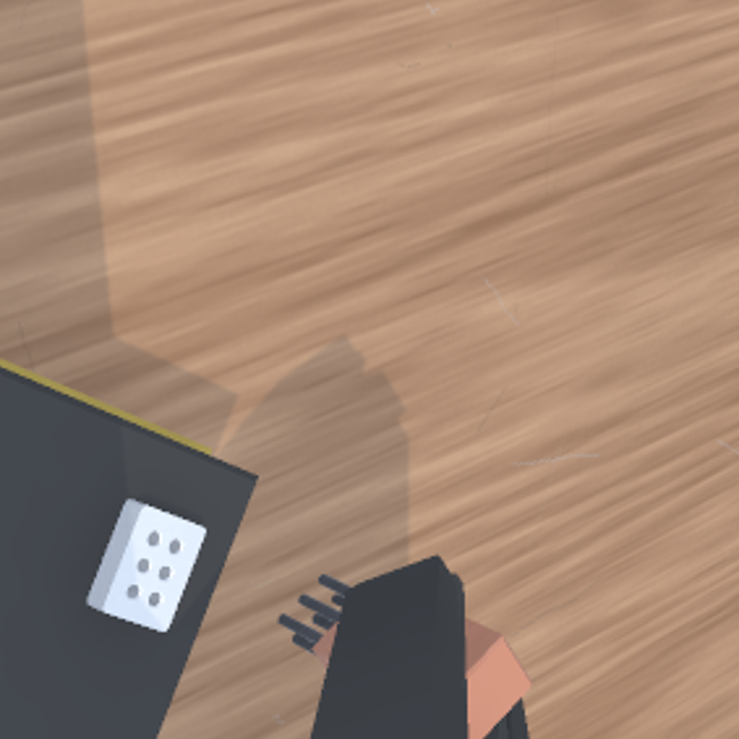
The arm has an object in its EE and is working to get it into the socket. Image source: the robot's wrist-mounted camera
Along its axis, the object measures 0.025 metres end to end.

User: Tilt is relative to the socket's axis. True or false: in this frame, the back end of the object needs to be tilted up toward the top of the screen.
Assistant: True
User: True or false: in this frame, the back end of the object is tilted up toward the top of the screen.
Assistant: False
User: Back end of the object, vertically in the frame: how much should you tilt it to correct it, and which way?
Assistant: 3.3°, up
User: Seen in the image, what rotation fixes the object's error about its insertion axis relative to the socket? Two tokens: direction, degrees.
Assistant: anticlockwise 27.5
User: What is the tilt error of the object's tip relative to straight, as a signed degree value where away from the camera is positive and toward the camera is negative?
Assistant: +3.4°
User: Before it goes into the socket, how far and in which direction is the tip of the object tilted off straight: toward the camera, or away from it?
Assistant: 3.4° away from the camera
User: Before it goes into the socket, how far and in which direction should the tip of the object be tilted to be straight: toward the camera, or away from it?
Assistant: 3.4° toward the camera
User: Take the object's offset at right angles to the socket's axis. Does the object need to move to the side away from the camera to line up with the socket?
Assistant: No
